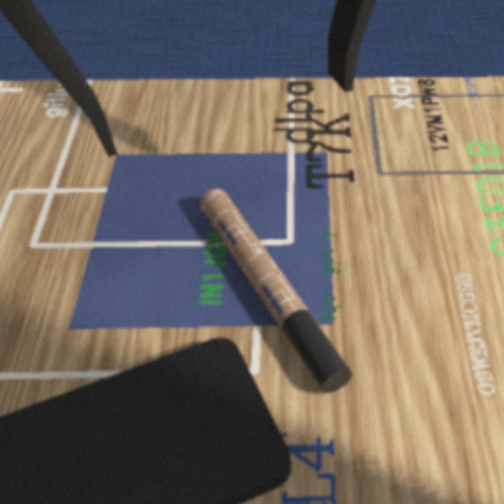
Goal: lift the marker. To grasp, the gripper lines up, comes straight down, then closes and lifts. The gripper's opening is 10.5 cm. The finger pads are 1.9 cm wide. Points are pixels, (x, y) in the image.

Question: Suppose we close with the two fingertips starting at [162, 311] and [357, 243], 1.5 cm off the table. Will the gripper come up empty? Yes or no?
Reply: Yes
